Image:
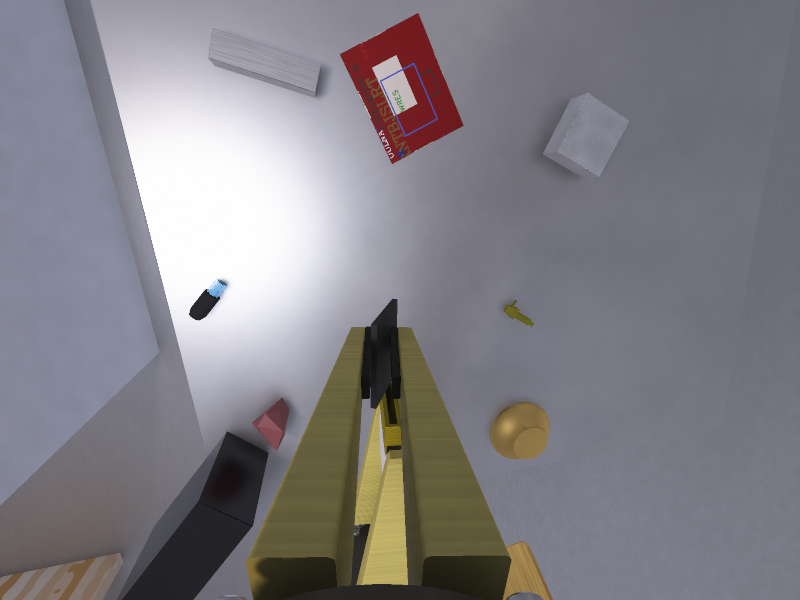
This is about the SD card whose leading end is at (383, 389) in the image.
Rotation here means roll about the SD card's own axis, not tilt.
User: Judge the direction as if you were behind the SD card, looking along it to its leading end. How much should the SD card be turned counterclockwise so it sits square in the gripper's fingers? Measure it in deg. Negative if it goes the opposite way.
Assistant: 18

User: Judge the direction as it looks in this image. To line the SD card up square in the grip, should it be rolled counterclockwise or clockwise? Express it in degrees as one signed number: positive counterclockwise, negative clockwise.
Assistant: 18
